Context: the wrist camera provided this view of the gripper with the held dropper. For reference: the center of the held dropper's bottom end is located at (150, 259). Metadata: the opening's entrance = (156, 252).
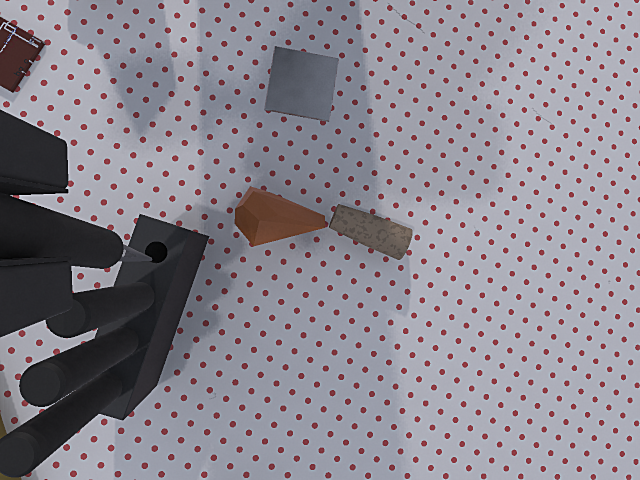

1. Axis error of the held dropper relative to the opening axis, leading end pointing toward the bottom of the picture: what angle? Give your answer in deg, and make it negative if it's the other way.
3.9

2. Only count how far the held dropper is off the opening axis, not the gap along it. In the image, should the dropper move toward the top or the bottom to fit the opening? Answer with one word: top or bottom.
top

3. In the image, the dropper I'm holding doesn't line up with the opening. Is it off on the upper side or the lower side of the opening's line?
lower

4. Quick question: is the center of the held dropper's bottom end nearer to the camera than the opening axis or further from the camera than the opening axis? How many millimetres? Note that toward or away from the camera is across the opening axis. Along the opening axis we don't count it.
1.5 mm further

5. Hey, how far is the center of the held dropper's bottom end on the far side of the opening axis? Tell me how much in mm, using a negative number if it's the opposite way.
1.5
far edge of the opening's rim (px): (145, 252)
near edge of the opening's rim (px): (167, 252)
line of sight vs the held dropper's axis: 16.6°
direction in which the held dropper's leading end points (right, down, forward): [-0.10, 0.11, 0.99]
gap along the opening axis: 2.5 mm
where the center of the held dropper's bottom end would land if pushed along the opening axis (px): (152, 259)
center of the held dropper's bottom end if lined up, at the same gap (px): (154, 252)
